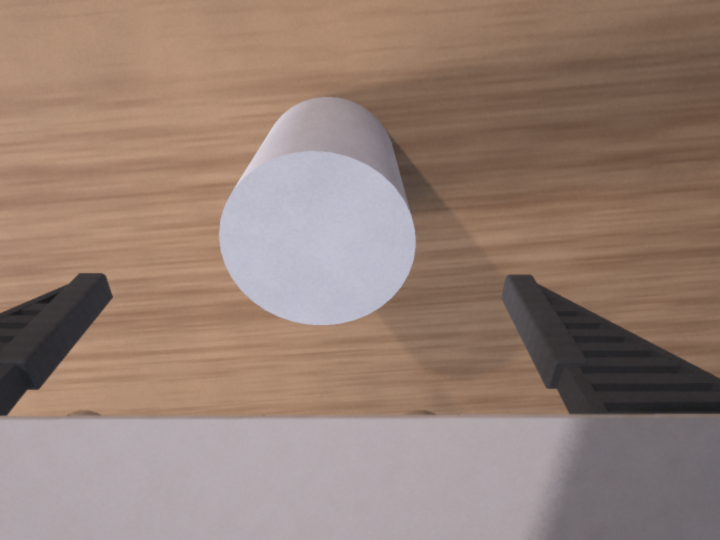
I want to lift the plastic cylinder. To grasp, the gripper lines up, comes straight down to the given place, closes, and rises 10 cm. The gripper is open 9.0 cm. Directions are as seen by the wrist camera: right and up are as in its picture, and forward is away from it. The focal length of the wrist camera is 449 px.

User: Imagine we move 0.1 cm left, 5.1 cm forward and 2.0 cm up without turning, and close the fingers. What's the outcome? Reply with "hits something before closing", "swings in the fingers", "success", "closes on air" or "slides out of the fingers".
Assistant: success
